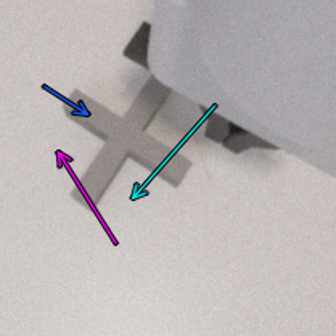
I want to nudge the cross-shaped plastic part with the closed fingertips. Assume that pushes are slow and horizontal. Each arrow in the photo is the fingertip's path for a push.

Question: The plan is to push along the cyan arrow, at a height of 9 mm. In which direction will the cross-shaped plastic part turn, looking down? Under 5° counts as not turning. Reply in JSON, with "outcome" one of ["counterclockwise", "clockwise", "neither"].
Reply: {"outcome": "clockwise"}
